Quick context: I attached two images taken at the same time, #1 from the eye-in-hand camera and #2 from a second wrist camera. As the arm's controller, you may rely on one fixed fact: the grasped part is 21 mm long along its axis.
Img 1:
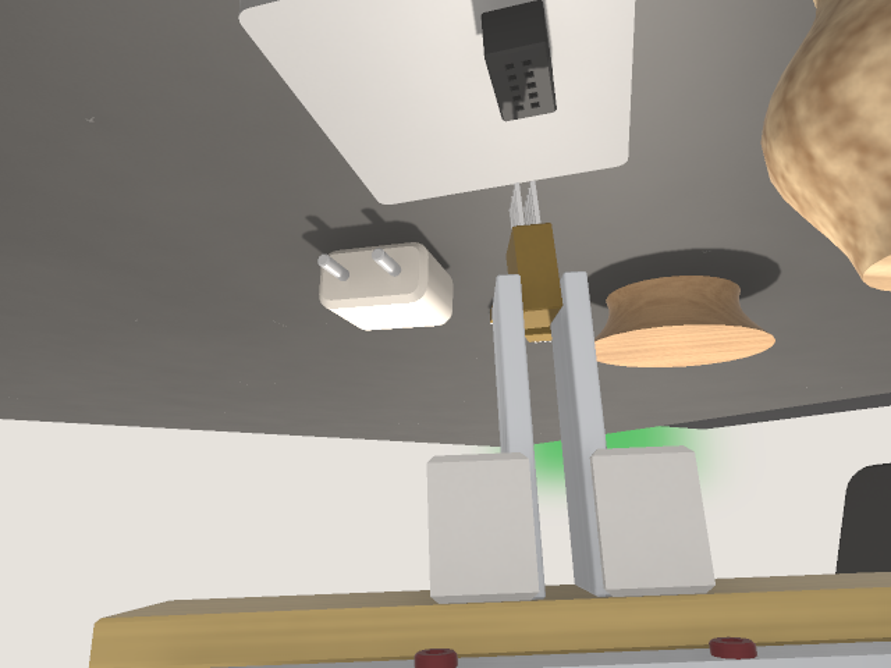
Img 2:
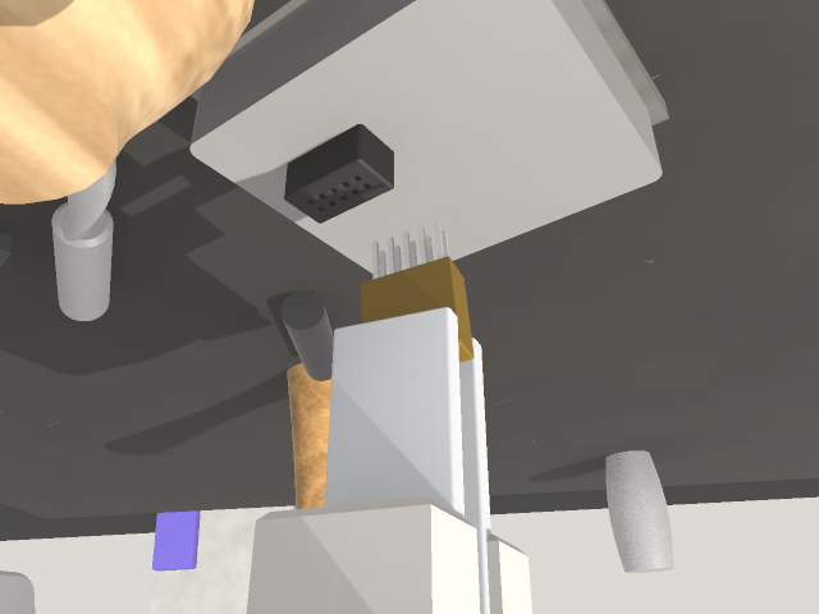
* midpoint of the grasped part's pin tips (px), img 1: (521, 196)
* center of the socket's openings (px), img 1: (523, 87)
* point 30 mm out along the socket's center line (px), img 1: (541, 268)
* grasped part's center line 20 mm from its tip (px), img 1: (536, 311)
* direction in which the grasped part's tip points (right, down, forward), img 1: [-0.10, -0.97, 0.22]
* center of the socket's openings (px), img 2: (338, 195)
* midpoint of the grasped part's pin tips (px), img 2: (409, 237)
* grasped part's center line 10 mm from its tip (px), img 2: (413, 292)
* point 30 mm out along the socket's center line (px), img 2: (330, 361)
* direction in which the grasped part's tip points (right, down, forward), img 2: [-0.06, -0.84, 0.54]
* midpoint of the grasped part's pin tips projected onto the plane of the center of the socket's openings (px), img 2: (408, 175)
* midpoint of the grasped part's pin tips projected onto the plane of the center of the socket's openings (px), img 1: (515, 134)
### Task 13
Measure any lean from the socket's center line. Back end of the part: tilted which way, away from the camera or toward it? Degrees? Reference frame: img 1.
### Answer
Away from the camera, 4.6°
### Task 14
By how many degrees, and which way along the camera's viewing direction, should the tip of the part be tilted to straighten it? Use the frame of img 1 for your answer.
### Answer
4.6° away from the camera
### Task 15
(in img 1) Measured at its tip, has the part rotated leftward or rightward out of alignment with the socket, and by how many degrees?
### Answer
Leftward, 2.0°
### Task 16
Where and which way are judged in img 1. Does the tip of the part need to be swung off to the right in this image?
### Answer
Yes.
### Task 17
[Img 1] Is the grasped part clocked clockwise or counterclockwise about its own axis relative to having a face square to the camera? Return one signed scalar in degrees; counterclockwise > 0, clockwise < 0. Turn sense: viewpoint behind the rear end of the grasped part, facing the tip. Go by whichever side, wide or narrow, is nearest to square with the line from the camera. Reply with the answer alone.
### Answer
-8.6
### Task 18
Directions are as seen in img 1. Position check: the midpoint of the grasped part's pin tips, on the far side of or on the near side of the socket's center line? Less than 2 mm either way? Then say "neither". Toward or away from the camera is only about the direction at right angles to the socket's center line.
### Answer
far side
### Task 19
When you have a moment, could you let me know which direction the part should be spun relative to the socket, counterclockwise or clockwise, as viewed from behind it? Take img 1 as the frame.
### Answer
Counterclockwise
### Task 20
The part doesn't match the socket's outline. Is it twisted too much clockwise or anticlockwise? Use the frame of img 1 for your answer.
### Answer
clockwise
